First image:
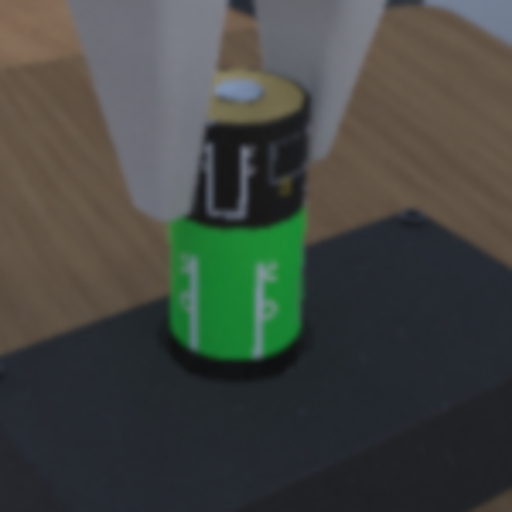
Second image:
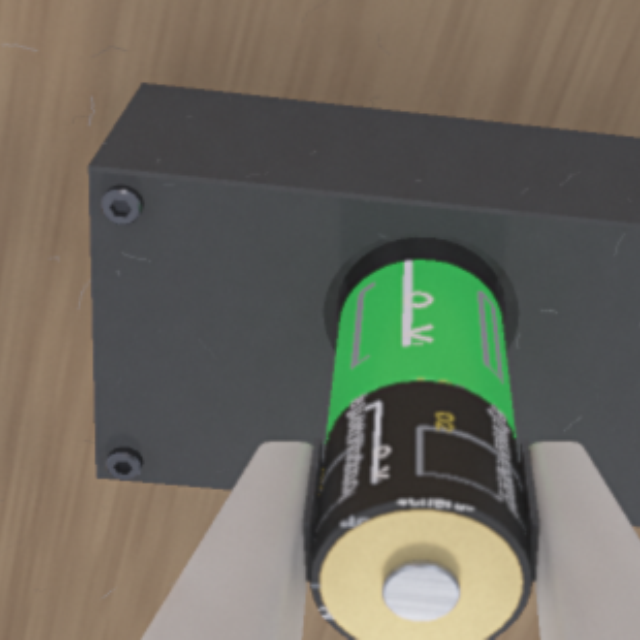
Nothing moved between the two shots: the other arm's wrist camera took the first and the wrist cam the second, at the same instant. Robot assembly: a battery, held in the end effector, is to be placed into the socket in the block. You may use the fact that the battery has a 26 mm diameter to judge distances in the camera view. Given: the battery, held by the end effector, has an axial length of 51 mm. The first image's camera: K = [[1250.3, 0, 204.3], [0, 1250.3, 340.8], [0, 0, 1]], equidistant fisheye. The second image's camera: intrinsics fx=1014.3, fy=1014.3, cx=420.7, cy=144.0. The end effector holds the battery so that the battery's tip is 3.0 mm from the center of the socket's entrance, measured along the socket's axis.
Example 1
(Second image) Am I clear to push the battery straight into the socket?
Yes. It's lined up and straight, so push it straight in.
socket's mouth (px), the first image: (235, 335)
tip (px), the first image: (235, 323)
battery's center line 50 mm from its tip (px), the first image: (239, 95)
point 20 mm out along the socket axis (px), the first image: (236, 250)
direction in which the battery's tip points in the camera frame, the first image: [0.00, 0.82, 0.57]
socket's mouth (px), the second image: (421, 316)
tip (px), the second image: (421, 327)
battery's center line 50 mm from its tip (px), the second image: (421, 585)
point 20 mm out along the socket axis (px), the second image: (421, 397)
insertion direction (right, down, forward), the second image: [0.00, -0.44, 0.90]
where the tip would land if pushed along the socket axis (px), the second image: (421, 316)
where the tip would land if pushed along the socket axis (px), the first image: (235, 335)
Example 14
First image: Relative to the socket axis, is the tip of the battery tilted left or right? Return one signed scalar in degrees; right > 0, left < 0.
0
